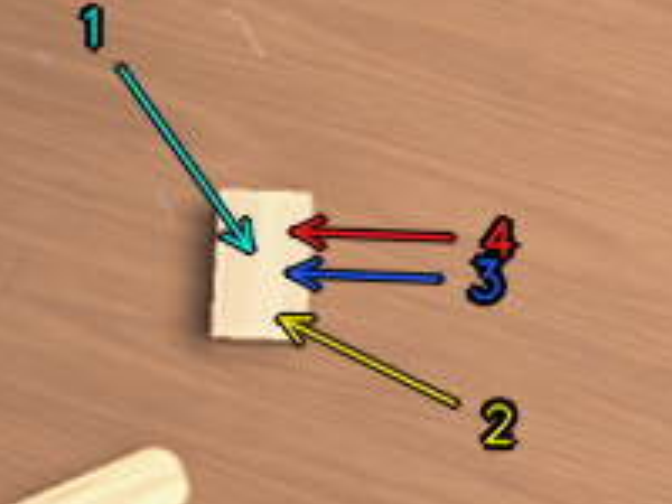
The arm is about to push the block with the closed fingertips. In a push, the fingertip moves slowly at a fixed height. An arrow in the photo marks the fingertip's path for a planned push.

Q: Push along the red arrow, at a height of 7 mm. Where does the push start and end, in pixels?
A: From [451, 237] to [295, 231]

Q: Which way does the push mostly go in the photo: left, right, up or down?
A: left

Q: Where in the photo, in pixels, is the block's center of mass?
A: [264, 269]

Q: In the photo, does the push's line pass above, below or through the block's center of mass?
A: Above it

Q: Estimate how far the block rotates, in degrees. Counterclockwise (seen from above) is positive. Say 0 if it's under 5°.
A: 34
